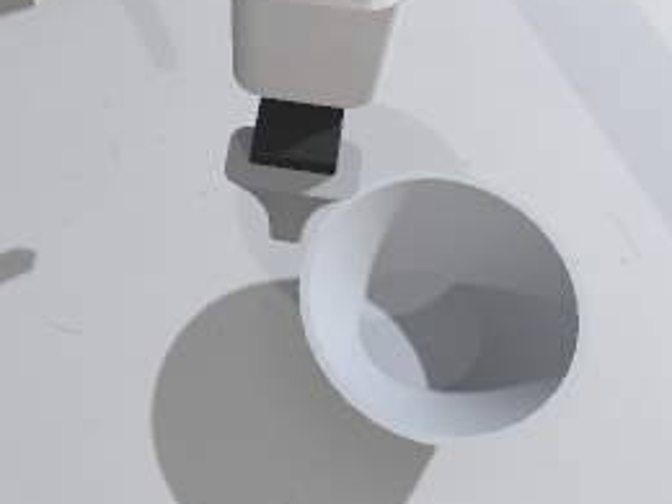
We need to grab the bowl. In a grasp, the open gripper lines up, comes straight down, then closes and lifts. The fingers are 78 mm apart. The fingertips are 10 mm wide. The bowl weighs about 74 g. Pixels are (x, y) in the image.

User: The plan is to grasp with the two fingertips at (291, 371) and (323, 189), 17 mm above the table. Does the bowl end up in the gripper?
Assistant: No.
